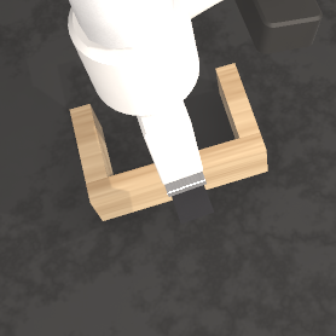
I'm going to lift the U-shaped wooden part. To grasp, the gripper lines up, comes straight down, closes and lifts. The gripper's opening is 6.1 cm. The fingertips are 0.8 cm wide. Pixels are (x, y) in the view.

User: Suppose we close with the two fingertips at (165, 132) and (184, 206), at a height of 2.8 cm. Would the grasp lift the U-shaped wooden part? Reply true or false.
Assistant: true
